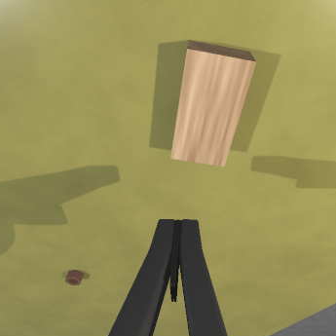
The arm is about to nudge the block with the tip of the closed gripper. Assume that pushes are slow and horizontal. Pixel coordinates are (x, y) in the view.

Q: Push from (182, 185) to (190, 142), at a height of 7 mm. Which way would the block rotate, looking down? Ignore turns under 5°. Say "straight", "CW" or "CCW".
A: straight
